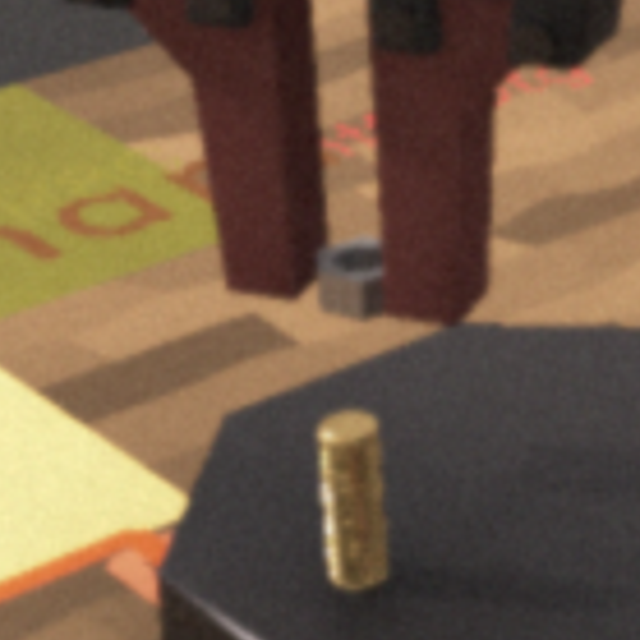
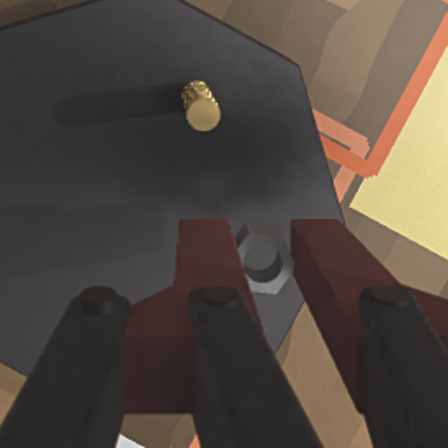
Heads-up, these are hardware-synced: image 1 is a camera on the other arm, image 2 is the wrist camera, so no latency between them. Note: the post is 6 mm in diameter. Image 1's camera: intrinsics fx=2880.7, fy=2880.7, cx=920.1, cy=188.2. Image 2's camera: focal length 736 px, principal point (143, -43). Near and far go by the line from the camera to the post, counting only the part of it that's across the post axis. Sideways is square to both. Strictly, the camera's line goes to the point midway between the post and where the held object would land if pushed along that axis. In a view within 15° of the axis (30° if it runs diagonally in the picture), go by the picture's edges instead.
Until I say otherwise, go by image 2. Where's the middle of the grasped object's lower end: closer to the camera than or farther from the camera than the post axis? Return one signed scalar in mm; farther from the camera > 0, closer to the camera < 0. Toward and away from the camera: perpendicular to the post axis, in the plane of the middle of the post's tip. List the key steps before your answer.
Image 2: leading end at (258, 251), post at (203, 114)
Image 1: leading end at (365, 299), post at (348, 424)
Let g be the gap along the axis, d the offset away from image 2's camera, and s the offset to the right in image 2
s ≈ 0.3 mm
In image 2 it looks 24.7 mm out along the axis: 0.22 g + 0.97 d - 0.01 s = 24.7
In image 1 it looks 13.6 mm out along the axis: 0.87 g + 0.49 d + 0.06 s = 13.6
Solving: g = 1.5 mm, d = 25.1 mm
Answer: 25.1

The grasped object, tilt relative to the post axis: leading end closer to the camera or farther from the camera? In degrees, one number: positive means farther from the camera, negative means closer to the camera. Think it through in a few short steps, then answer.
If it were straight, the grasped object would be seen about 23° from end-on
It's seen about 23° from end-on
Its tail end leans 23 - 23 = 0°
Answer: 0

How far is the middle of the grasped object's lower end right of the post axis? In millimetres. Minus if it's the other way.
0.3
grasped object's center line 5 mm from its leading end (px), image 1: (362, 259)
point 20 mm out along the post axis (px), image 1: (336, 250)
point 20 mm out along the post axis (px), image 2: (214, 144)
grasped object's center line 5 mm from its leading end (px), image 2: (262, 263)
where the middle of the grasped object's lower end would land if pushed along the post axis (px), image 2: (256, 247)
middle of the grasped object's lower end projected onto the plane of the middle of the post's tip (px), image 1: (366, 312)

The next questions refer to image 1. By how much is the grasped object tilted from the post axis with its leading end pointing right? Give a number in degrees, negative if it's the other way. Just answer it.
0
